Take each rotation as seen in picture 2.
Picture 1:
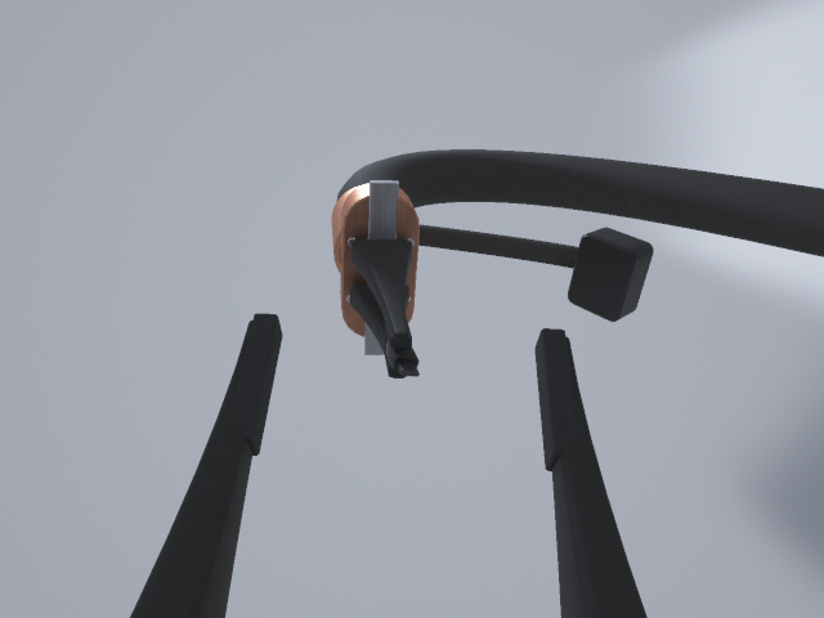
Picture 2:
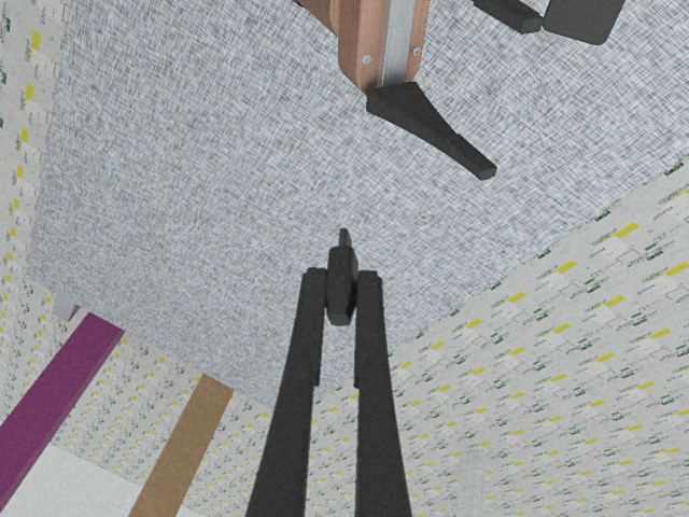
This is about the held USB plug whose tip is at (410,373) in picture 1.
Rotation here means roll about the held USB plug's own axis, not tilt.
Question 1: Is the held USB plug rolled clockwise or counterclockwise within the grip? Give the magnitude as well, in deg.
Counterclockwise, 13.1°
